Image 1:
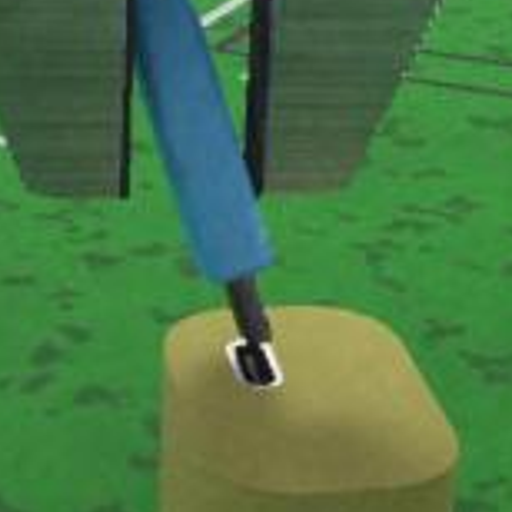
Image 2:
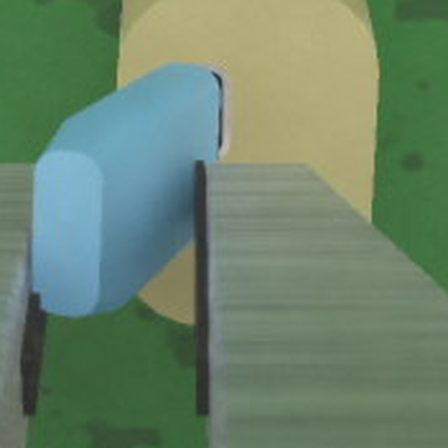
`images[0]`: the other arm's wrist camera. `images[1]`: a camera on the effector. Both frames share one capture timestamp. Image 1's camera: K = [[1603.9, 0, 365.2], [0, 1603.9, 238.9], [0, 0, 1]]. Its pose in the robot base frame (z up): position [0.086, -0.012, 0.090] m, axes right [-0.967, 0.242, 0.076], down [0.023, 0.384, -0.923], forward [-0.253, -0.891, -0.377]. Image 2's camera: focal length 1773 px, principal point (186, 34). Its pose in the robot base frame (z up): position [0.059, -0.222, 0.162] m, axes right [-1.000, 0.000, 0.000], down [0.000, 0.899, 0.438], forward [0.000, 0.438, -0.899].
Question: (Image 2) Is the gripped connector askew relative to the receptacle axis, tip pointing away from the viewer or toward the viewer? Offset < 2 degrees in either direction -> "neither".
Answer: Away
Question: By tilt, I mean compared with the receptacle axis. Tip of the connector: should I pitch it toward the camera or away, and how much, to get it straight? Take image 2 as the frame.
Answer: Toward, 17°
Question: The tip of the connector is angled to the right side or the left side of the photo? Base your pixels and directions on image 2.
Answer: It is angled to the right side.
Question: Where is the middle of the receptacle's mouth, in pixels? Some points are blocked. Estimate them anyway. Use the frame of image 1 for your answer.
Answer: (254, 364)
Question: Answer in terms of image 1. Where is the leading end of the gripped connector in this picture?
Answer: (256, 337)
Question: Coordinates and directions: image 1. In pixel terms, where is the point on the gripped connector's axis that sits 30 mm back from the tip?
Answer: (160, 27)
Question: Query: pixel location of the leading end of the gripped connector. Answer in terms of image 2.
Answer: (206, 130)
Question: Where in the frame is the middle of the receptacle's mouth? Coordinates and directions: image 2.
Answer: (206, 113)
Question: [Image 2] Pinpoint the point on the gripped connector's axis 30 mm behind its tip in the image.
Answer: (91, 216)
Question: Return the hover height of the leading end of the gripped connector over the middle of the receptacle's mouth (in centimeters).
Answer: 0.3 cm
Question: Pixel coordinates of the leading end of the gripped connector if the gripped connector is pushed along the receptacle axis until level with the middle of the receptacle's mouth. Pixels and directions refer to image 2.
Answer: (206, 114)
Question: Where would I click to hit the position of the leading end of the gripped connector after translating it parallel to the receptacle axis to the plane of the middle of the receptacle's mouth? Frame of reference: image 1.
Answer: (254, 364)
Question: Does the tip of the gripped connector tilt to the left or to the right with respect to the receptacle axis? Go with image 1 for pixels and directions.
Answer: Right
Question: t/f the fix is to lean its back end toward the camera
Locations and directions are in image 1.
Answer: true
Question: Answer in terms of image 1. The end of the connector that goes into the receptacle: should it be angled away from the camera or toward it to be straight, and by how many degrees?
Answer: Away from the camera, 13°
